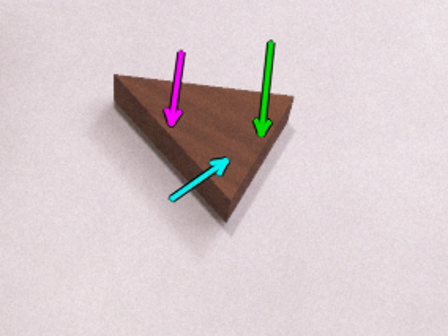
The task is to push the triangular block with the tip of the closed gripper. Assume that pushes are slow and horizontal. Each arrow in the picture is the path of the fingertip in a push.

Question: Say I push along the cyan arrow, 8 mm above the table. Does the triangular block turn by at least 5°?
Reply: Yes.
